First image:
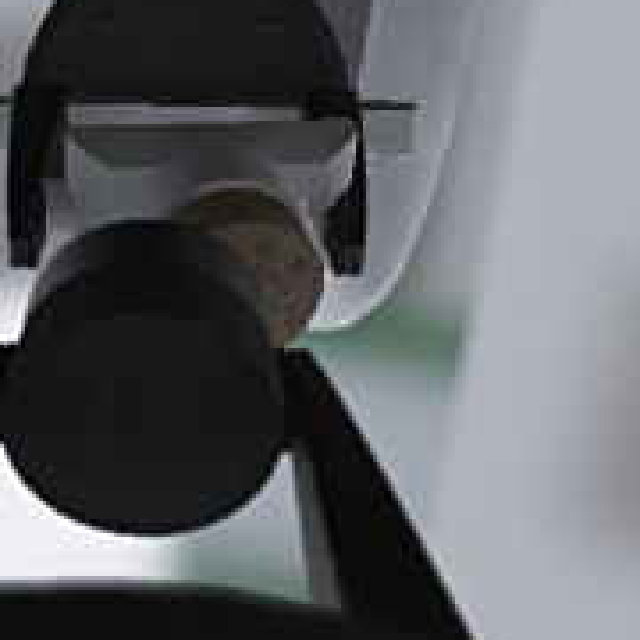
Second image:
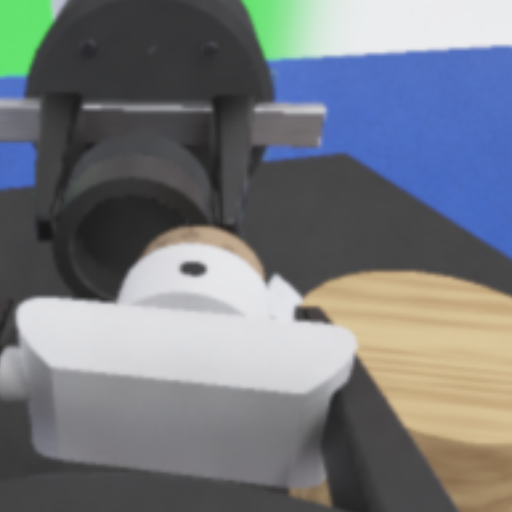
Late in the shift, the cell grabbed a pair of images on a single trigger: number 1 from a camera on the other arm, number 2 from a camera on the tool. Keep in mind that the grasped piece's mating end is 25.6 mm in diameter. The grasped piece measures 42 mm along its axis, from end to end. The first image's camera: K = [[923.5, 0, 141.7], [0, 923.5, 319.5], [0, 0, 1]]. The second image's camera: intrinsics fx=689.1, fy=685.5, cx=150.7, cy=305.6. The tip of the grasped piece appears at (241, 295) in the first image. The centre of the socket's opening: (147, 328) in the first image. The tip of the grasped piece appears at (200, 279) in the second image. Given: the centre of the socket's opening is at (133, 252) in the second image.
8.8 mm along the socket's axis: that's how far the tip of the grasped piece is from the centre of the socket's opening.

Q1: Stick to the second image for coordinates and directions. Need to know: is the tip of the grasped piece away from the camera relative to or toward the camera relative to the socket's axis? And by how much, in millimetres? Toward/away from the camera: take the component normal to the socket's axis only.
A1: 0 mm

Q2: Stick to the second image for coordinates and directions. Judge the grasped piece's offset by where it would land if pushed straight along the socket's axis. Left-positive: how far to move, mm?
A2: 14 mm

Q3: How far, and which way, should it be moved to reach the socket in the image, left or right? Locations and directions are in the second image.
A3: 14 mm left
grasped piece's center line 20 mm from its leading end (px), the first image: (220, 234)
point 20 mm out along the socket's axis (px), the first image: (150, 261)
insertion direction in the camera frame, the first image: [-0.03, 0.53, -0.85]
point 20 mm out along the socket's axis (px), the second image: (127, 307)
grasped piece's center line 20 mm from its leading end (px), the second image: (189, 340)
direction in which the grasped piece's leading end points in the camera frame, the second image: [0.16, -0.57, 0.80]
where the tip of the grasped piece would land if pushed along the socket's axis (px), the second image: (199, 256)
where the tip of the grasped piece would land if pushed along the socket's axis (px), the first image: (245, 326)

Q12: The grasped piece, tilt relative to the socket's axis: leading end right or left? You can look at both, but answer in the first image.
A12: right

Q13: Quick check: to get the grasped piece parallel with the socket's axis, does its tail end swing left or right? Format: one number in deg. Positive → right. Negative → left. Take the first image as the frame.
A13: 6.8
